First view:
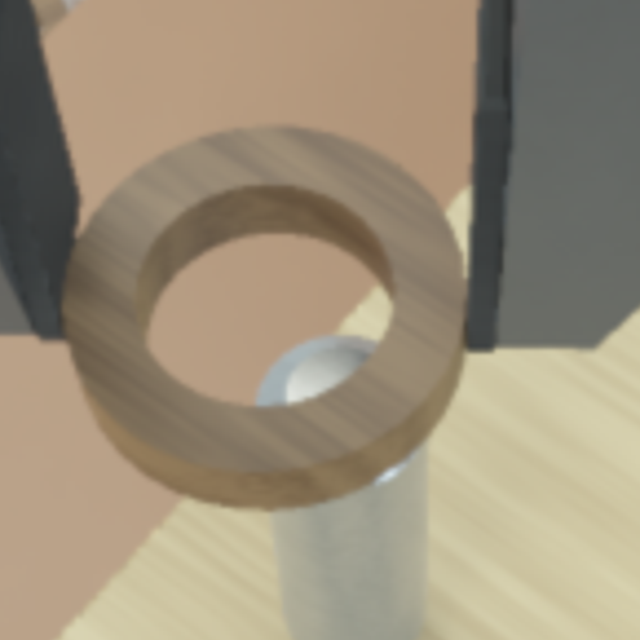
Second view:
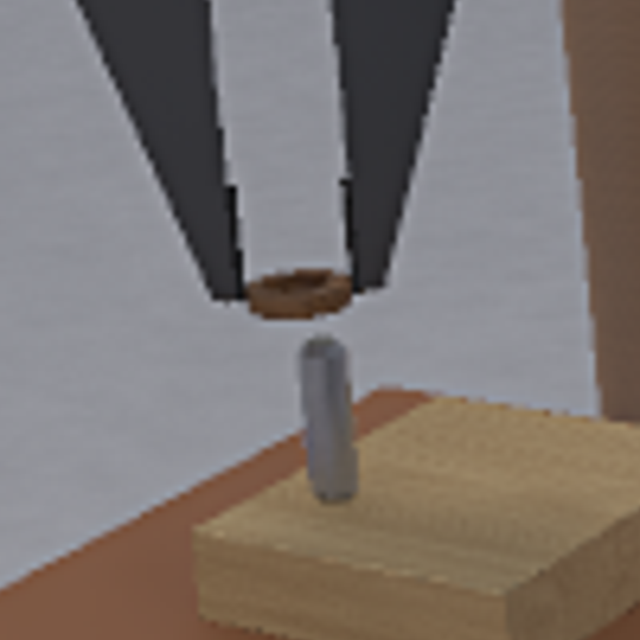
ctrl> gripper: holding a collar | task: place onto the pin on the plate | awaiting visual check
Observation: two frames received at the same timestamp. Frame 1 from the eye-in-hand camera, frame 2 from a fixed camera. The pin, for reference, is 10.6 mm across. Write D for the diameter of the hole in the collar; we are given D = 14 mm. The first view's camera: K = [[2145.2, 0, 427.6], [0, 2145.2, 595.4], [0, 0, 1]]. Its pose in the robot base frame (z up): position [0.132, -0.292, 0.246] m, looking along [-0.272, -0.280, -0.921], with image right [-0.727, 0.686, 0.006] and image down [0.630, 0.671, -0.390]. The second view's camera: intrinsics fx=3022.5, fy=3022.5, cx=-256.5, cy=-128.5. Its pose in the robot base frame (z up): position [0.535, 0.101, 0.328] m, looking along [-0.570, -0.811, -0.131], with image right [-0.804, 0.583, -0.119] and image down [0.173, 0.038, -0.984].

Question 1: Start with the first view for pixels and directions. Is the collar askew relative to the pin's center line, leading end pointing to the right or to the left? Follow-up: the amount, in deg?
Right, 1.2°
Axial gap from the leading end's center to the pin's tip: 8.2 mm
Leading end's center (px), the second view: [299, 306]
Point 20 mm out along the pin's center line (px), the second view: [311, 248]
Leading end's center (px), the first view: [272, 338]
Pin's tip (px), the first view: [341, 395]
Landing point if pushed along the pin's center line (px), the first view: [280, 407]
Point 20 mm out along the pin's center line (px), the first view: [329, 209]
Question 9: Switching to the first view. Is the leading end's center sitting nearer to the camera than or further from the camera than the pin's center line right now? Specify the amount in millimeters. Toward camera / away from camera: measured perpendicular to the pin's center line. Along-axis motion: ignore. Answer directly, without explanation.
Nearer, 0.5 mm
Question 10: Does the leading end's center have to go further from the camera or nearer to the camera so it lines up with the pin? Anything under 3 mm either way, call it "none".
none
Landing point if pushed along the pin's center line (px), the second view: [303, 343]
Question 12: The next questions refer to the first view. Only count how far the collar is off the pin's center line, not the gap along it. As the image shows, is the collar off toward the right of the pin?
No
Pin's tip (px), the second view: [320, 341]
